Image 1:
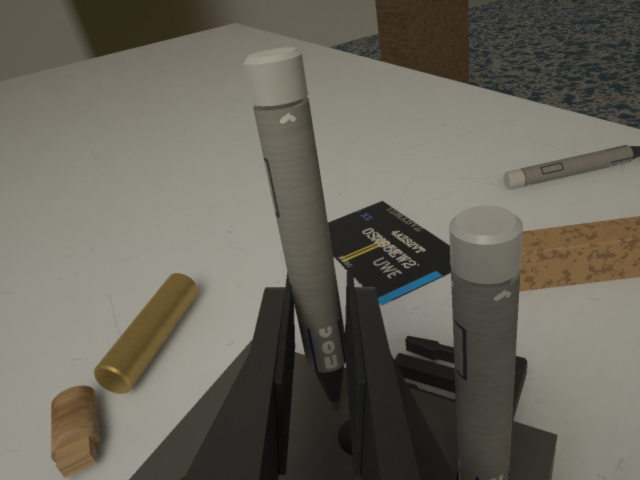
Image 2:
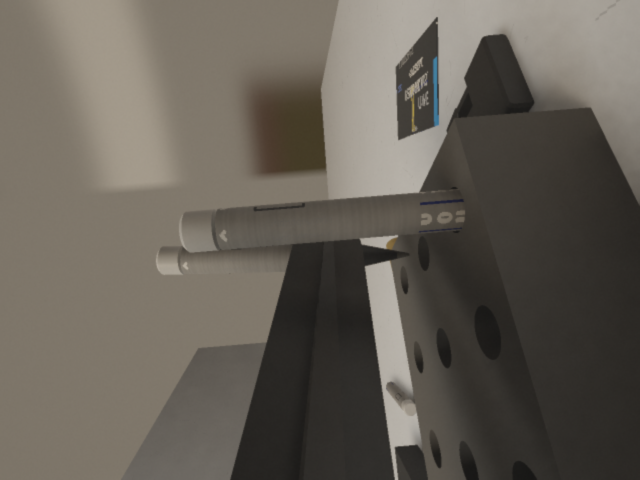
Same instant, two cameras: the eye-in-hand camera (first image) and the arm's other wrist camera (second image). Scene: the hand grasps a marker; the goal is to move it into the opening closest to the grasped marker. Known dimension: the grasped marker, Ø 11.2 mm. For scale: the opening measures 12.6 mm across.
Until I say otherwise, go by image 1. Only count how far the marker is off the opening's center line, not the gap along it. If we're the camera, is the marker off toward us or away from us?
away from us

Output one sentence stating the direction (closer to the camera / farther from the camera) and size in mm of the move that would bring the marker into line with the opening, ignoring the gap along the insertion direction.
Move it 8 mm closer to the camera.

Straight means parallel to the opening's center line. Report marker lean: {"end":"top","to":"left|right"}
{"end":"top","to":"right"}

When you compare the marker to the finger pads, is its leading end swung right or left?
Right

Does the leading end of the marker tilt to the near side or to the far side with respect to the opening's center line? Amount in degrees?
3 degrees to the near side

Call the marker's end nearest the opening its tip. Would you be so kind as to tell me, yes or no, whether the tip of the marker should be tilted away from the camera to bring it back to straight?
Yes
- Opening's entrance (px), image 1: (360, 435)
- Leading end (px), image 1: (336, 409)
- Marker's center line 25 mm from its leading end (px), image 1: (324, 341)
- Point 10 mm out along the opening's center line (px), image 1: (355, 411)
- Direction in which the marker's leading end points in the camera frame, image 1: [0.14, 0.87, 0.48]
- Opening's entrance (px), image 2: (423, 253)
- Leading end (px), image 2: (409, 254)
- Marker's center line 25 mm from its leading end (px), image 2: (343, 256)
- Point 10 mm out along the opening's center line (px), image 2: (395, 255)
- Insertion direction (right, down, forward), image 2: [1.00, -0.08, 0.00]
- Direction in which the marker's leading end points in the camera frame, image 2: [1.00, -0.02, -0.03]
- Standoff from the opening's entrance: 3 mm
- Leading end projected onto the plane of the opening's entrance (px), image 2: (415, 253)
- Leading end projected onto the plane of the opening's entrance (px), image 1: (338, 415)
